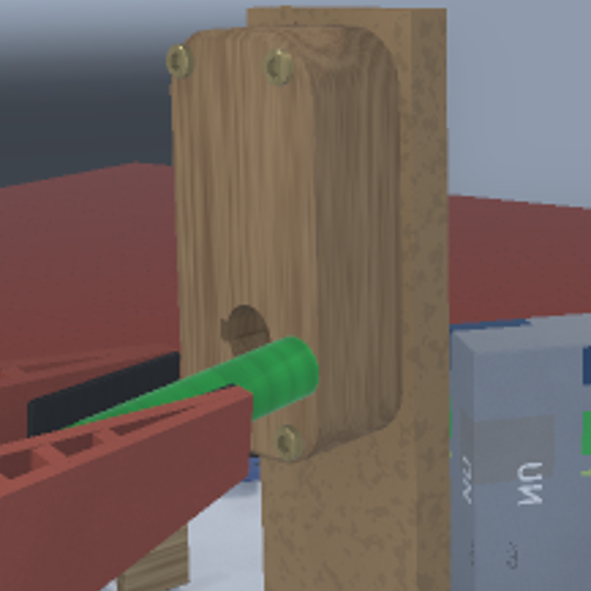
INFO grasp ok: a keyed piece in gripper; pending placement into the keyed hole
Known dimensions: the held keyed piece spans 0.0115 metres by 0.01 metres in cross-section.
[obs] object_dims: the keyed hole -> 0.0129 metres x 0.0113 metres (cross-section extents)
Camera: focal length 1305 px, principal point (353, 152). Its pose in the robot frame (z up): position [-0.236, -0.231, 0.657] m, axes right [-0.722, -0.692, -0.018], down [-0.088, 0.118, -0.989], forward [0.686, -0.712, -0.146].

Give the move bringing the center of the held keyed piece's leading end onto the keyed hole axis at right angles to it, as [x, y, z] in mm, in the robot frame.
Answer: [18.7, 0.0, -0.2]
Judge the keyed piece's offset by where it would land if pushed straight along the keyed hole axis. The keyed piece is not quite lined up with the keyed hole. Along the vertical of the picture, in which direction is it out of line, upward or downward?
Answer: Downward
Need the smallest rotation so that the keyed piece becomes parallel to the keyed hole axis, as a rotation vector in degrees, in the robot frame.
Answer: [4, 0, -1]
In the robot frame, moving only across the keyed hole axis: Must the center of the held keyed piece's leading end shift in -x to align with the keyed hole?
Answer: No
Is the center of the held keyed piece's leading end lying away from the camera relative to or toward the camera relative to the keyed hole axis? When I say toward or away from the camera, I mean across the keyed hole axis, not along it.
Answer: Toward
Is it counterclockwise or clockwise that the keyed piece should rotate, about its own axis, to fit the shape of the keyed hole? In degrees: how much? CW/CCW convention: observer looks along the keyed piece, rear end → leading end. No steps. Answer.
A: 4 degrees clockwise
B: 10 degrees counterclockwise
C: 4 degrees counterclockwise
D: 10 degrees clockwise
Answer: B
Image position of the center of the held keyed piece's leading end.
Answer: (296, 366)
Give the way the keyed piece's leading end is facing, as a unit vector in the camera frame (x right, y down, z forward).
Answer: [0.67, -0.19, 0.71]
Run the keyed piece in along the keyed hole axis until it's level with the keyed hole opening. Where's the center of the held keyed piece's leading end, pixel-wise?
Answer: (325, 357)
